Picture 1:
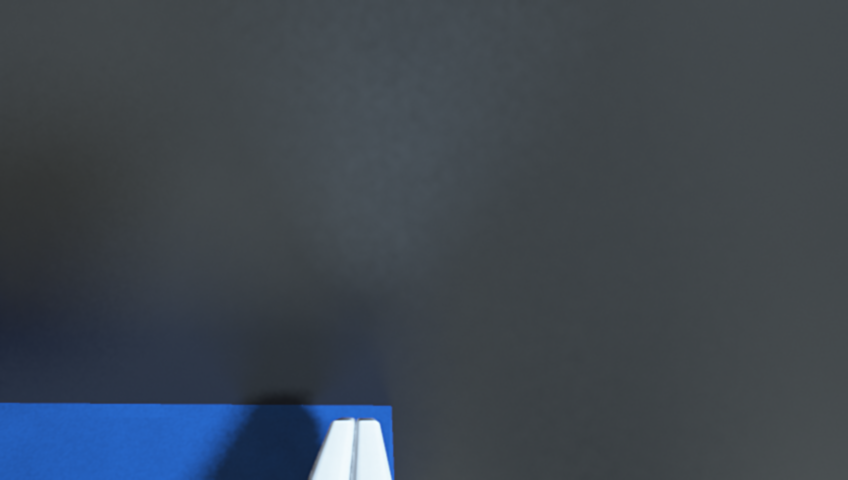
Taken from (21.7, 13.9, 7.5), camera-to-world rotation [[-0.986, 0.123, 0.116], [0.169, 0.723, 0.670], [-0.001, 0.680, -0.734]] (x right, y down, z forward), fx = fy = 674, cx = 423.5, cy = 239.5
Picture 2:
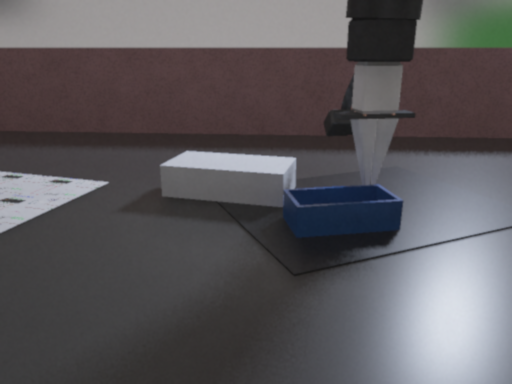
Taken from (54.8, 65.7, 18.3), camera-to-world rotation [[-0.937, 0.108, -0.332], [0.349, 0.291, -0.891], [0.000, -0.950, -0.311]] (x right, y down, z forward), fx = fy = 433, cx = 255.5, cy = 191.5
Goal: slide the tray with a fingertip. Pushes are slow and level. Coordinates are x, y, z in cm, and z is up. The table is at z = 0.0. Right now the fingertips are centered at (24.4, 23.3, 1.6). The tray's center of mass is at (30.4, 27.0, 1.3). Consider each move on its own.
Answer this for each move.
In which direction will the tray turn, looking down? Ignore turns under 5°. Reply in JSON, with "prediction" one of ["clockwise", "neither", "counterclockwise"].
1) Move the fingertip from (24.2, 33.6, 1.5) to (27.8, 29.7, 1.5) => {"prediction": "counterclockwise"}
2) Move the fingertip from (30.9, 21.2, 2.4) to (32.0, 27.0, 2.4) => {"prediction": "counterclockwise"}
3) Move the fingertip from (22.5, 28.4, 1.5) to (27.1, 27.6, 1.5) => {"prediction": "neither"}
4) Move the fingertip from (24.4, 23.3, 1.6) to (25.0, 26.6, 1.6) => {"prediction": "clockwise"}
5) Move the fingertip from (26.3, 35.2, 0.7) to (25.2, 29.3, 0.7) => {"prediction": "counterclockwise"}
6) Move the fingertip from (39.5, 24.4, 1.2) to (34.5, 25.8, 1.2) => {"prediction": "neither"}
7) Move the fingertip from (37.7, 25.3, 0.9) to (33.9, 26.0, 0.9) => {"prediction": "neither"}
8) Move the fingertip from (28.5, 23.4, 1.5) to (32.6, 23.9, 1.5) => {"prediction": "counterclockwise"}
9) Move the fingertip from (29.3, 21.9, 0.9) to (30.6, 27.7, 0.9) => {"prediction": "neither"}
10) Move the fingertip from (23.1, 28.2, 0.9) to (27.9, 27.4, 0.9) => {"prediction": "neither"}
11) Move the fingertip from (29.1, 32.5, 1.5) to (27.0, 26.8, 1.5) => {"prediction": "counterclockwise"}
